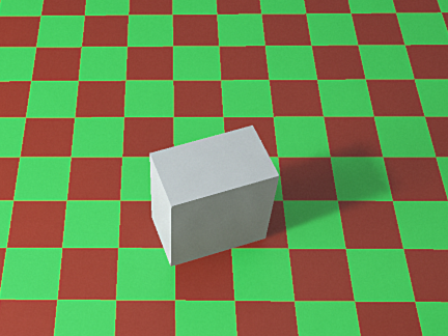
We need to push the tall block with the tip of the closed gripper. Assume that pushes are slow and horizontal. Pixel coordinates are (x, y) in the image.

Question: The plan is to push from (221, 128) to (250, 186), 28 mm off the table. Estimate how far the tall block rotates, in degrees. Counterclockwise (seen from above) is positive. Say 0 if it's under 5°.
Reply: -37
